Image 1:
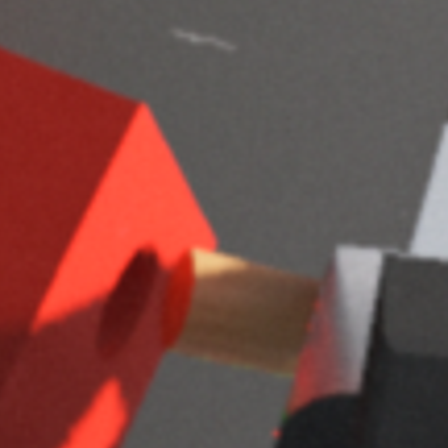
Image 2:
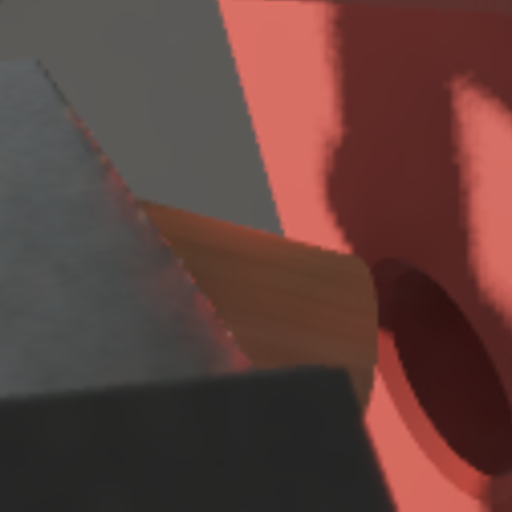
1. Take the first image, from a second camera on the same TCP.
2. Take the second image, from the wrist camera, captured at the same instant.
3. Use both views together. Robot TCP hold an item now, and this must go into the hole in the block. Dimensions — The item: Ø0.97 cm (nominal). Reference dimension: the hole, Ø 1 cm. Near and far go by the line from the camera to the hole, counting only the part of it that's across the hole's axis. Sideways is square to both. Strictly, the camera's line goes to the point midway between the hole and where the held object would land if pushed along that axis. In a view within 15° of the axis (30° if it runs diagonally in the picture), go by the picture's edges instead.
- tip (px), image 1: [176, 299]
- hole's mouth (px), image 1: [127, 302]
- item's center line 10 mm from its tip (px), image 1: [277, 322]
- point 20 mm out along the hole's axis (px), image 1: [334, 388]
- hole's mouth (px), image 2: [436, 377]
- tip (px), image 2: [343, 352]
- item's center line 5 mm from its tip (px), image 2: [249, 327]
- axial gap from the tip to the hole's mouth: 3.5 mm
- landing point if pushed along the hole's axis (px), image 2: [400, 331]
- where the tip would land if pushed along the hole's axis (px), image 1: [142, 284]
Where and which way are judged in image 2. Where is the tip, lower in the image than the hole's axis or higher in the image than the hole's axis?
higher
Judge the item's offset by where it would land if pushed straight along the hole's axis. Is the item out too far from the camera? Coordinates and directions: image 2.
Yes
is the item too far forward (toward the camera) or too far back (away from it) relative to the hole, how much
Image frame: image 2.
too far back, 1.4 mm
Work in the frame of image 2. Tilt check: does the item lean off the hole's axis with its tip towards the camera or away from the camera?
towards
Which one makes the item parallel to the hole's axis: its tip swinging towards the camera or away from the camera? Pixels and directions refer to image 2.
away
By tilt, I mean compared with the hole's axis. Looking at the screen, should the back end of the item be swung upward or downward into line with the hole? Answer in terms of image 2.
downward
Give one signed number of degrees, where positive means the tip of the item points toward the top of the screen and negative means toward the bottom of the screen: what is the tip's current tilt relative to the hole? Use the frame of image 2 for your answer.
-31
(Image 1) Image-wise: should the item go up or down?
Down
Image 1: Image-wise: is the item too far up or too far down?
Too far up
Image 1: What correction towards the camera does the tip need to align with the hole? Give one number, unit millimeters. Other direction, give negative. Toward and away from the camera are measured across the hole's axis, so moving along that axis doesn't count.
2.1
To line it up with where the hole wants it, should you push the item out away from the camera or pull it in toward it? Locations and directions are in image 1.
Pull in
